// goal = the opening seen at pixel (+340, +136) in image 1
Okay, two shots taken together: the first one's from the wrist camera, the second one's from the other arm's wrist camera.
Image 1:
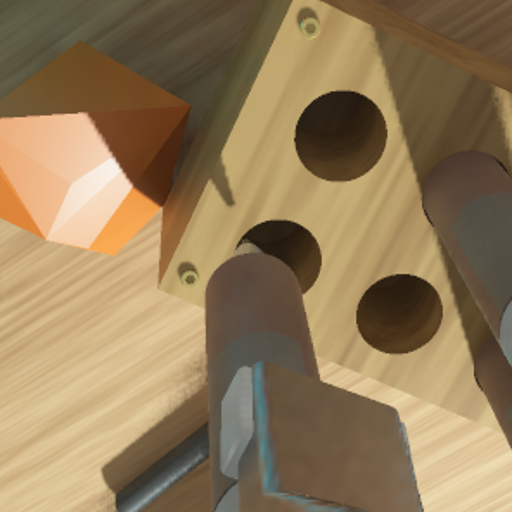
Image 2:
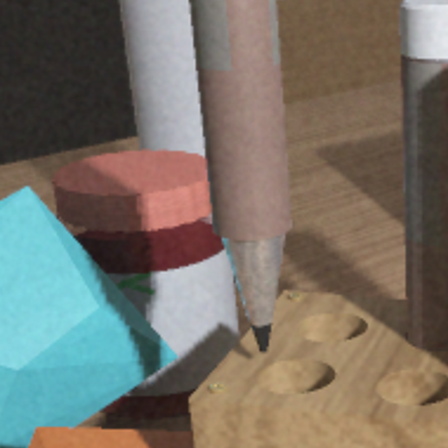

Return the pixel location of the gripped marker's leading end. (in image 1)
[246, 243]

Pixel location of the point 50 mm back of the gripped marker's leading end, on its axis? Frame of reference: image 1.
[257, 333]

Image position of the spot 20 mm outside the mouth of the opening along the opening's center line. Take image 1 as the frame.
[351, 162]

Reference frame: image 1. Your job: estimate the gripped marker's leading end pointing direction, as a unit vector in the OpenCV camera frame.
[-0.02, -0.45, 0.89]

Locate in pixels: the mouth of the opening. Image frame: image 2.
[332, 327]

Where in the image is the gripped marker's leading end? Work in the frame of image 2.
[263, 351]

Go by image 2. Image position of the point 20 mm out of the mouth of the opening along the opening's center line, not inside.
[328, 258]

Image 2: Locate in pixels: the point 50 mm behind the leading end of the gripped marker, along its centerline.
[246, 155]

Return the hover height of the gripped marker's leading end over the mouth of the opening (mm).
4.8 mm

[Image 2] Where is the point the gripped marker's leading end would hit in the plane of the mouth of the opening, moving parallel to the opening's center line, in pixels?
[265, 368]

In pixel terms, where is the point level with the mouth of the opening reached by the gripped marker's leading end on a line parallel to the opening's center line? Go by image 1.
[245, 235]

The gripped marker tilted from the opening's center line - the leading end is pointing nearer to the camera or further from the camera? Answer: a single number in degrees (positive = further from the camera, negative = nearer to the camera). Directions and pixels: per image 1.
0

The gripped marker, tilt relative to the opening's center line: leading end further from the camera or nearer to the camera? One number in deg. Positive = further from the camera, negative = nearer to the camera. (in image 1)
0

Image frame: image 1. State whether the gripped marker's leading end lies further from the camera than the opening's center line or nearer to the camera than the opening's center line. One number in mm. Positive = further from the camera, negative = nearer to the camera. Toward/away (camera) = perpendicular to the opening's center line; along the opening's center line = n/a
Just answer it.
15.7

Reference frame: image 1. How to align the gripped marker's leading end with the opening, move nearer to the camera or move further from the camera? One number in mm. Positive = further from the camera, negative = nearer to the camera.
-15.7

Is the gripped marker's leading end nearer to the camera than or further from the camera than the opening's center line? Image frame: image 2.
nearer

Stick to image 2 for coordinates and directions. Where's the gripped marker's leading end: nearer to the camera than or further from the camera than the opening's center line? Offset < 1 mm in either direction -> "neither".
nearer

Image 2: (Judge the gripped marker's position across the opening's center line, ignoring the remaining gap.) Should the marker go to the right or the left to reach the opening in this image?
The right

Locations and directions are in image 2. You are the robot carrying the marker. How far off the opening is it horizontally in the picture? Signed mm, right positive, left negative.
-18.2 mm
